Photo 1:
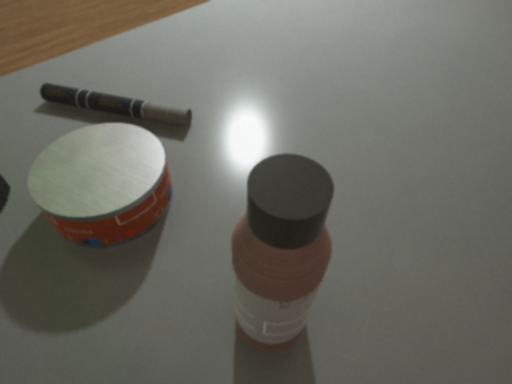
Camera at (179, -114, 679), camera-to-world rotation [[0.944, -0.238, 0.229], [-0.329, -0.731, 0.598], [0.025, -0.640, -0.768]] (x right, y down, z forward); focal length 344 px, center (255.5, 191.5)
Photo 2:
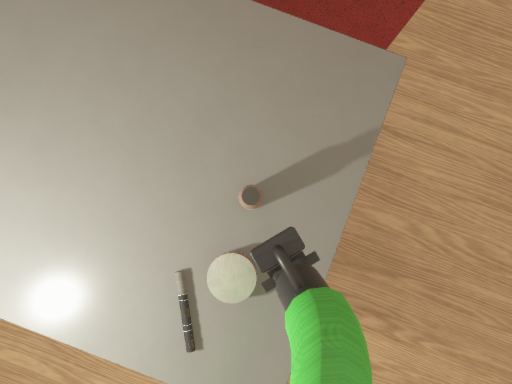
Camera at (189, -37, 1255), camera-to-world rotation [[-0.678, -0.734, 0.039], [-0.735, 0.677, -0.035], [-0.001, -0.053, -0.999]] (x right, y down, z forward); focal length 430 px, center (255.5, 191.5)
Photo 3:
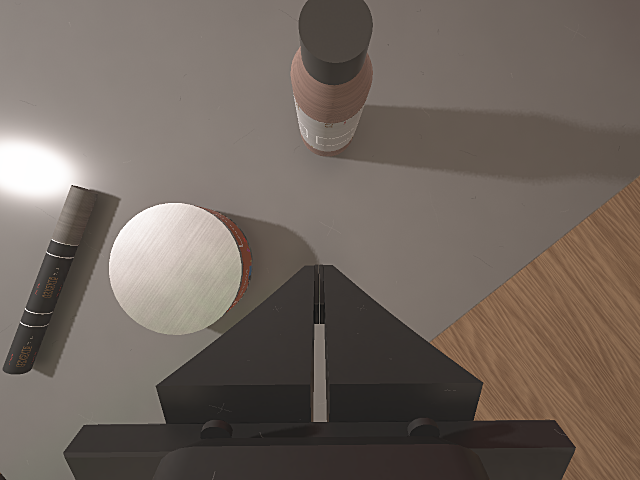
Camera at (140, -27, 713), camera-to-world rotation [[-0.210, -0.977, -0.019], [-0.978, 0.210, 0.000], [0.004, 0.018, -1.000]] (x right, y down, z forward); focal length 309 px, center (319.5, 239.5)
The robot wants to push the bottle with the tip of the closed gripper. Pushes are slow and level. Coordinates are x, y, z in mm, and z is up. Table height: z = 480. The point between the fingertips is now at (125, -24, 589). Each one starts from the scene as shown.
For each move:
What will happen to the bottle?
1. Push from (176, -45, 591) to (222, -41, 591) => It starts to tip over.
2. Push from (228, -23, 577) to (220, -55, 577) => It starts to tip over.
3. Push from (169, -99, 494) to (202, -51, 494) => It slides along, and stays upright.
